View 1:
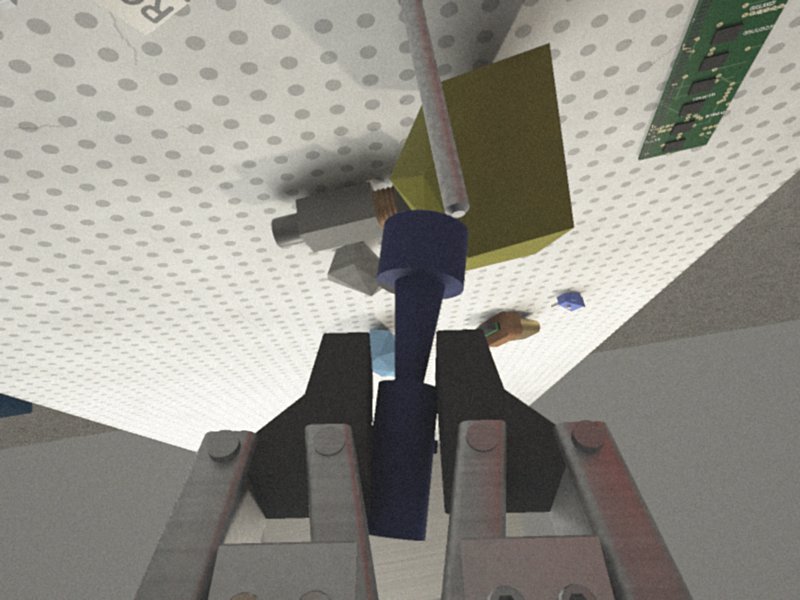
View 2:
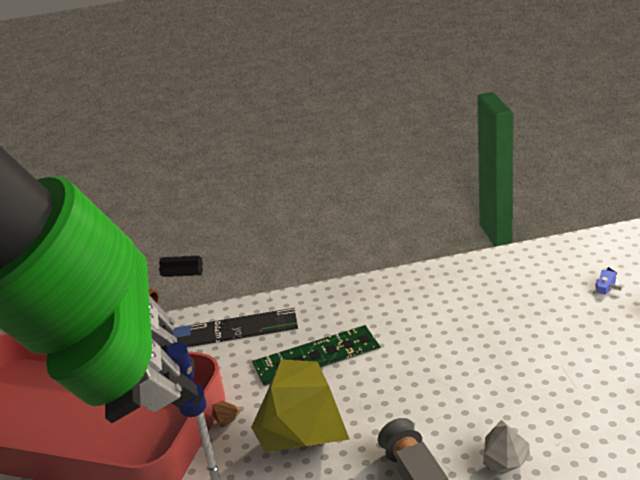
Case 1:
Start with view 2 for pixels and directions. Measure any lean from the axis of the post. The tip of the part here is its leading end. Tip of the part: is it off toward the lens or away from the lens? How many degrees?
Away from the lens, 16°

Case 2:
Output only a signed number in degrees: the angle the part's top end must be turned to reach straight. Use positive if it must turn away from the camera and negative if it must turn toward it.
16

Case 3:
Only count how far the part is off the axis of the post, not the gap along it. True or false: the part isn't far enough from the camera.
True

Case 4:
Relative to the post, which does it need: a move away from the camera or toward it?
away

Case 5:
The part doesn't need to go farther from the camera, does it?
Yes, it does.

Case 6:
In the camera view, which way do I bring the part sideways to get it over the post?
To the right
